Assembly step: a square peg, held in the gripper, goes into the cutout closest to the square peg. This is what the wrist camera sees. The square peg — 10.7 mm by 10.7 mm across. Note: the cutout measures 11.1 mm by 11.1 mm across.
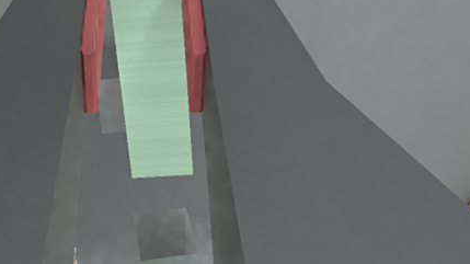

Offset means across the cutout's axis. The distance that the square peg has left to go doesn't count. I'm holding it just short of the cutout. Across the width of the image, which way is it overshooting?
To the left.

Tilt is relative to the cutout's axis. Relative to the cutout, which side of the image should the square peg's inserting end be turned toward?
Left

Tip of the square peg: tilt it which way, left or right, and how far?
5° to the left

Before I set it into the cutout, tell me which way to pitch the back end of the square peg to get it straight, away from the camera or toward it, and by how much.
Toward the camera by 2°

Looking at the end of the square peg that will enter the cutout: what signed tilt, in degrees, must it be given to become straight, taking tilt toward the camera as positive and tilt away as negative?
-2°

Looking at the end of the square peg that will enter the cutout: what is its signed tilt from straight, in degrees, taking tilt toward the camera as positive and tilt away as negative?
2°

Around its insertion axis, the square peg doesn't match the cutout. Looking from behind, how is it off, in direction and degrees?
Clockwise by 9°

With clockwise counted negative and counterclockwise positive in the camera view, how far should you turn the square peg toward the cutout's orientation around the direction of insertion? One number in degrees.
+9°
